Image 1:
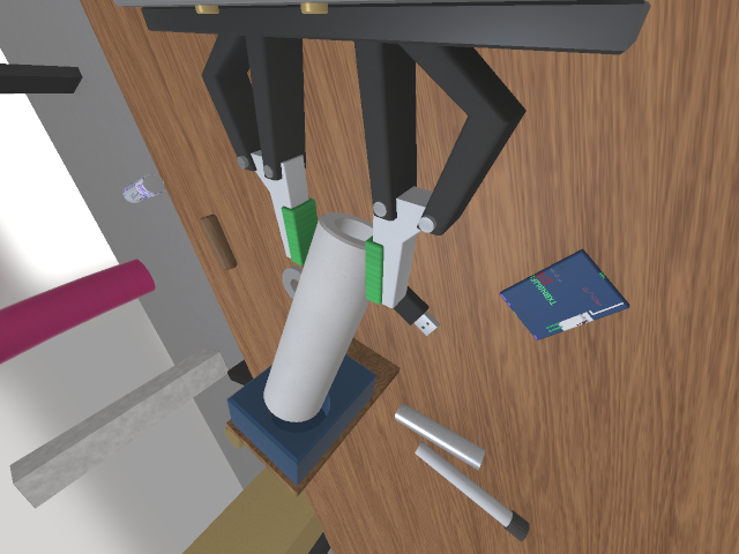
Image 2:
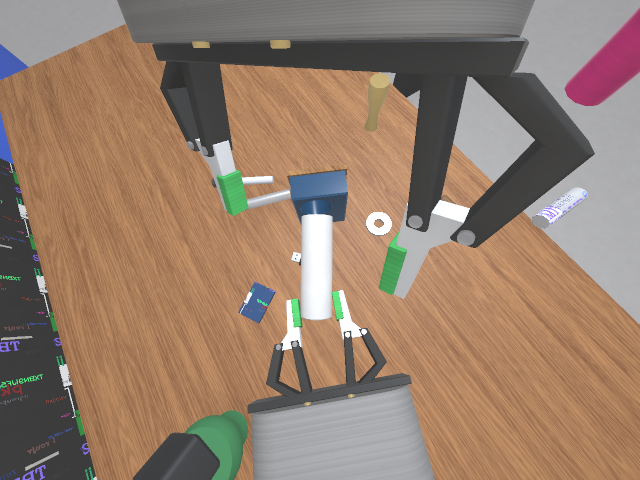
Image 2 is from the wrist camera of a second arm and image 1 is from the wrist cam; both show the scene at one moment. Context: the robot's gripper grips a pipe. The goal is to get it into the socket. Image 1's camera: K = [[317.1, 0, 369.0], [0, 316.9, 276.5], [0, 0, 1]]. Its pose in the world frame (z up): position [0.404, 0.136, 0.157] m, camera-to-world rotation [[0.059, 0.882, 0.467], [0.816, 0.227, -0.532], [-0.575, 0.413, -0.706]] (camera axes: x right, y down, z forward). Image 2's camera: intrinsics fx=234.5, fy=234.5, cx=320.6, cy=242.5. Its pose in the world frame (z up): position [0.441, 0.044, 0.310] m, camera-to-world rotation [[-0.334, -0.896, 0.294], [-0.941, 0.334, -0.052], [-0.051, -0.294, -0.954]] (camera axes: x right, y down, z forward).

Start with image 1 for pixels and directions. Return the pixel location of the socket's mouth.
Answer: x=299, y=402
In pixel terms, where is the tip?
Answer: x=294, y=395
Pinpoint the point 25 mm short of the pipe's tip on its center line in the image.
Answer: x=306, y=362
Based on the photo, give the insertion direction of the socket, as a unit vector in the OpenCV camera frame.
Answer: [-0.14, 0.80, 0.58]
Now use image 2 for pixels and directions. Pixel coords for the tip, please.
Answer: x=317, y=217
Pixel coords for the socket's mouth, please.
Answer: x=316, y=208
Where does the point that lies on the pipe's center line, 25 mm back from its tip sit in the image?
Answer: x=316, y=241
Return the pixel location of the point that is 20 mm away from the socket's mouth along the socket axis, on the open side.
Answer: x=318, y=225
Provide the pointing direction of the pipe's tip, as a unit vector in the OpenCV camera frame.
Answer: [0.01, -1.00, 0.07]
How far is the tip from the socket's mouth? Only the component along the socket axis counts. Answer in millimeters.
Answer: 12 mm
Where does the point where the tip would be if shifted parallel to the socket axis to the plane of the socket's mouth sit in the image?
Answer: x=315, y=206
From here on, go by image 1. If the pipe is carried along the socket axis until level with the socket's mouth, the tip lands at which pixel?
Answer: x=294, y=408
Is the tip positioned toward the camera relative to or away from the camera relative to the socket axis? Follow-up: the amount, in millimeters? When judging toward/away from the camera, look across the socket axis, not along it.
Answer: 3 mm toward
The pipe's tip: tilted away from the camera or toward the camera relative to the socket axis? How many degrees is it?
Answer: 5 deg toward
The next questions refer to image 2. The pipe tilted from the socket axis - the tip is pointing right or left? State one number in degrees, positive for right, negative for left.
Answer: 6
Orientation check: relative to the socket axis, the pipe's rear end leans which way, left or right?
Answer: Left
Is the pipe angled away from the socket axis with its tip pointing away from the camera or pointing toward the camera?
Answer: Toward
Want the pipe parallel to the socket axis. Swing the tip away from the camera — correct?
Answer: Yes
